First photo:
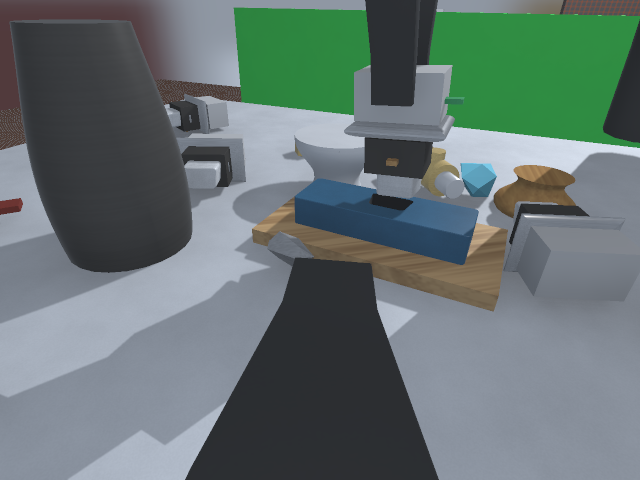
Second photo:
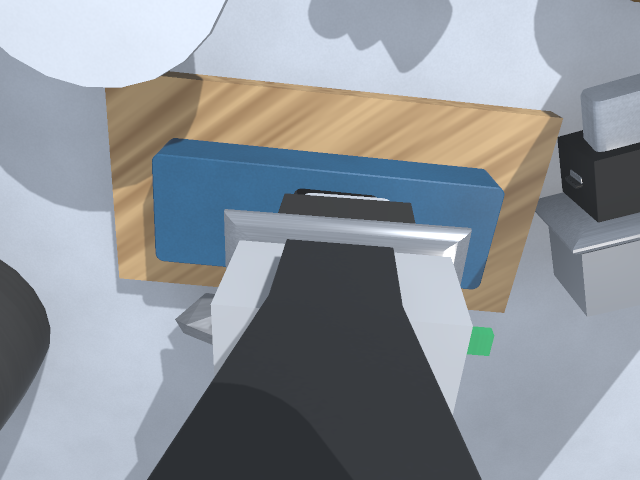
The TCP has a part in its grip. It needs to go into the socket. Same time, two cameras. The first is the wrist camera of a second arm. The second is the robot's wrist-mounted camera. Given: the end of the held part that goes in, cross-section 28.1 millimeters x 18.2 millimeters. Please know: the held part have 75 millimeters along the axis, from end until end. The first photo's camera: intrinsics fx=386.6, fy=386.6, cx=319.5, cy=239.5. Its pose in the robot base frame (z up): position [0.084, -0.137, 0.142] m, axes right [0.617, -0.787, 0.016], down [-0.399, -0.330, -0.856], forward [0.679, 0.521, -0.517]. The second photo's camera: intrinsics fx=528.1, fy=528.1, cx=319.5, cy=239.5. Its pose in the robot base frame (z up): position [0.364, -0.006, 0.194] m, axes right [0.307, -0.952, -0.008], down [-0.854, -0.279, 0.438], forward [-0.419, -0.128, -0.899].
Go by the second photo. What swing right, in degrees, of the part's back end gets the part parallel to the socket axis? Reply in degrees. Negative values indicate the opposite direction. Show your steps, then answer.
Tip at (345, 220)
10 mm back along its center line: (344, 233)
If it were straight, that would be at (346, 233)
The difference has a component of 2.1 px left
At about 3.26 px/mm, that's 2.1 / 3.26 = 0.6 mm
Its back end leans asin(0.6 / 10) = 3° that way, so its tip points right
Answer: +3
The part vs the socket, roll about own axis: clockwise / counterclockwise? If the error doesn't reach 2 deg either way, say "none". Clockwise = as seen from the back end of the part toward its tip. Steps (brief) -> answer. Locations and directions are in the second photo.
Across its tip, its midline runs from (305, 217) to (385, 223)
Matched to the socket, that would run from (305, 215) to (385, 225)
So it's rolled about 3° counterclockwise
Answer: Counterclockwise
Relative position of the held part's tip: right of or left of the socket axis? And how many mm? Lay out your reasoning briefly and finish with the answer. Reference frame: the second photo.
Tip at (345, 220), socket at (334, 217)
Gap along the axis ≈ 7.3 mm
Pushed straight in, it lands at (344, 211)
Its miss has a component of 10.7 px right
Scale that way ≈ 2.97 px/mm
Offset = 10.7 / 2.97 = 3.6 mm
Answer: Right, 3.6 mm
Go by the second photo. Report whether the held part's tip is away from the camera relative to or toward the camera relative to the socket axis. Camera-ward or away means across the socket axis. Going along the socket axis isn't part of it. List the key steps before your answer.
The second photo: tip at (345, 220), socket at (334, 217)
The first photo: tip at (396, 191), socket at (389, 201)
Let g be the gap along the axis, d the offset away from the second photo's camera, and s the offset to the right in the second photo
s ≈ 3.6 mm
In the second photo it looks 1.0 mm out along the axis: 0.4 g + 0.92 d - 0.02 s = 1.0
In the first photo it looks 7.3 mm out along the axis: 0.91 g - 0.42 d - 0.03 s = 7.3
Solving: g = 7.2 mm, d = -2.0 mm
Answer: Toward
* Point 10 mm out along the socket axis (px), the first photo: (391, 188)
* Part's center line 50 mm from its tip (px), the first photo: (401, 113)
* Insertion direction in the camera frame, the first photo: [-0.02, 0.86, 0.52]
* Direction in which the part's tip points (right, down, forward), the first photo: [0.05, 0.86, 0.51]
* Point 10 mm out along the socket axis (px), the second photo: (334, 229)
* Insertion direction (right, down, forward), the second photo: [0.01, -0.44, 0.90]
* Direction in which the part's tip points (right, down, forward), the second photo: [0.07, -0.45, 0.89]
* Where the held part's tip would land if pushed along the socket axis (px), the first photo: (395, 201)
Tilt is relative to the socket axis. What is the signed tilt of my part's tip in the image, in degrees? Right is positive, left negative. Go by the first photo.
4°
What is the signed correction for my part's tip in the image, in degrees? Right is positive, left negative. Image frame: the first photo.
-4°
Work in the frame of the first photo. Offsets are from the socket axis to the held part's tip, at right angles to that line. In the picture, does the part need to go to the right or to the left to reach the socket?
It needs to go to the left.
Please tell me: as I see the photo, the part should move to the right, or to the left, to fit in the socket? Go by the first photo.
To the left
